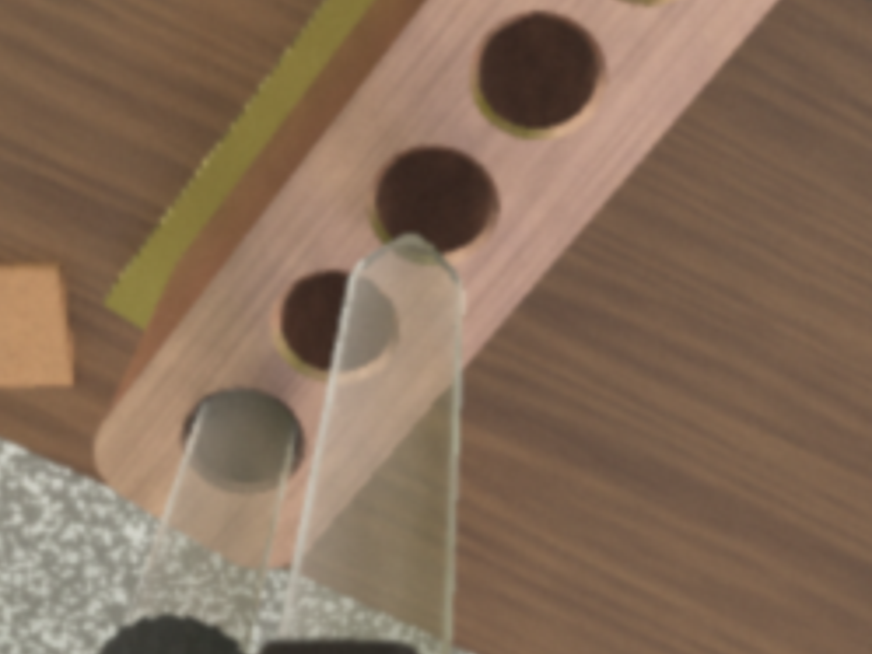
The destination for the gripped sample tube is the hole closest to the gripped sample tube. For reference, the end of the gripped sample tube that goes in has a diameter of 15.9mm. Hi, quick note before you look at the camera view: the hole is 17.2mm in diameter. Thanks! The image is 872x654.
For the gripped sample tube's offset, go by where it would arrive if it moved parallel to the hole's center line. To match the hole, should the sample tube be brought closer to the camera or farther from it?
Closer
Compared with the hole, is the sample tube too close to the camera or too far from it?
Too far
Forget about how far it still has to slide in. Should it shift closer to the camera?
Yes
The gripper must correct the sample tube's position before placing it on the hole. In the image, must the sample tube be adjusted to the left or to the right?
To the right
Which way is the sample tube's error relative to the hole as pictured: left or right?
Left
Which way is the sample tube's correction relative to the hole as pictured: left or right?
Right
